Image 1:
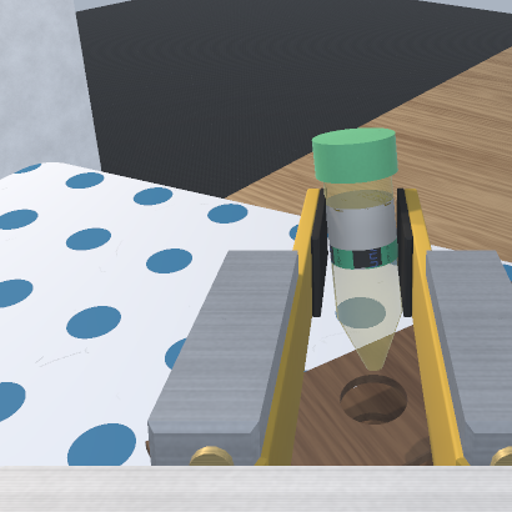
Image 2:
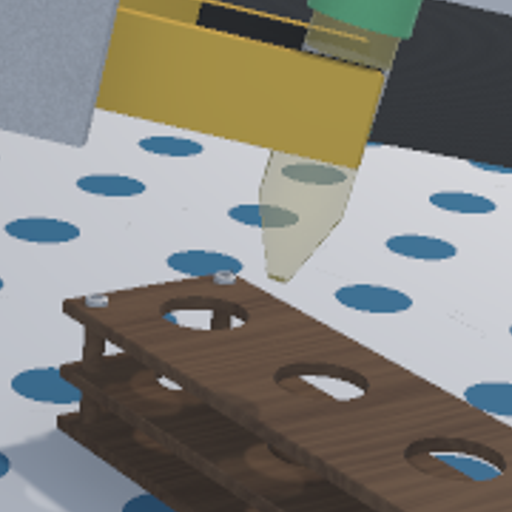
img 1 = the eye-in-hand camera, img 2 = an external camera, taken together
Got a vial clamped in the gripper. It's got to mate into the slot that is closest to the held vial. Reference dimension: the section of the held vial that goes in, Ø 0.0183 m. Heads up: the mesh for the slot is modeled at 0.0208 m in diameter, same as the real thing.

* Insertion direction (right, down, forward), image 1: [0.00, 0.92, 0.39]
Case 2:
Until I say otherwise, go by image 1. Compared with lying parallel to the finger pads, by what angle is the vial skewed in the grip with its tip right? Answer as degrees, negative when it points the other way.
5.0
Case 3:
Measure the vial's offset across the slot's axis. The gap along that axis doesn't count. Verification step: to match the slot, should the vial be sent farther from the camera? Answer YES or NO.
YES
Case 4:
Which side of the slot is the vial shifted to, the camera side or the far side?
The camera side, 11.6 mm.
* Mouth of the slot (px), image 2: [321, 380]
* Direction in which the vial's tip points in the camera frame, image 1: [0.09, 0.98, 0.19]
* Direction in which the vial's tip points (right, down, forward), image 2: [-0.30, 0.90, 0.31]
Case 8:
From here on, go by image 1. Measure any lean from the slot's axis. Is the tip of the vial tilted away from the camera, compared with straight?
No
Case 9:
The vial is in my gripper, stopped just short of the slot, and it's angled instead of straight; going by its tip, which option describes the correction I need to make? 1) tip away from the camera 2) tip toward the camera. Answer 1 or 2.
1
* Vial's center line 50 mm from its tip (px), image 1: [358, 194]
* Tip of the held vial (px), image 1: [374, 366]
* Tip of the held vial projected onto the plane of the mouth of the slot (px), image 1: [374, 427]
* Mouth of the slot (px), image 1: [373, 398]
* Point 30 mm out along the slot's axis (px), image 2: [335, 249]
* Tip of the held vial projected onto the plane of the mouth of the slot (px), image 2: [268, 377]
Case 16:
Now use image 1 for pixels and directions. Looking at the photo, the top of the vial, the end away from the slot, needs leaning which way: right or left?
right
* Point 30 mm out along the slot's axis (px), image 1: [374, 319]
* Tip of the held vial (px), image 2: [277, 278]
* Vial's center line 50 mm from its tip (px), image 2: [349, 49]
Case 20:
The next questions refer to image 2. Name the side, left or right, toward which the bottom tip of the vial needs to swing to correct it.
right
